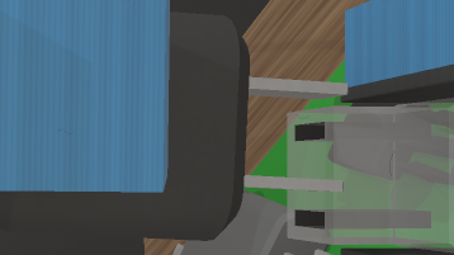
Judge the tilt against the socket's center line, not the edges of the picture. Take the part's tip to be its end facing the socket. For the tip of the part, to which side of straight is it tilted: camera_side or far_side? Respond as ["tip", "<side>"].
["tip", "camera_side"]
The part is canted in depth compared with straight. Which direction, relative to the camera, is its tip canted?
Toward the camera
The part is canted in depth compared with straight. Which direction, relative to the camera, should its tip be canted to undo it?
Away from the camera
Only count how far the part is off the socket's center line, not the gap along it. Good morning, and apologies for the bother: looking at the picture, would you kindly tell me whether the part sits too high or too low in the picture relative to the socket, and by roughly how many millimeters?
Too high, by 5.1 mm
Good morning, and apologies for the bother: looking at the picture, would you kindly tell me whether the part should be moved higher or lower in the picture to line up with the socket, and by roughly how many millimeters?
Lower, by 5.1 mm
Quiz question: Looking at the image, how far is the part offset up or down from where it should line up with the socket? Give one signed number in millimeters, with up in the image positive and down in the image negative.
+5.1 mm
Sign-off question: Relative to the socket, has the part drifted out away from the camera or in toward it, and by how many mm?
In toward the camera, 7.7 mm
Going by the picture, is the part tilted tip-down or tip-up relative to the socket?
tip-down
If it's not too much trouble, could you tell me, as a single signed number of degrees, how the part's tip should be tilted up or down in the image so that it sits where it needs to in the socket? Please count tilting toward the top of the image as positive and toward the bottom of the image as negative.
+3°
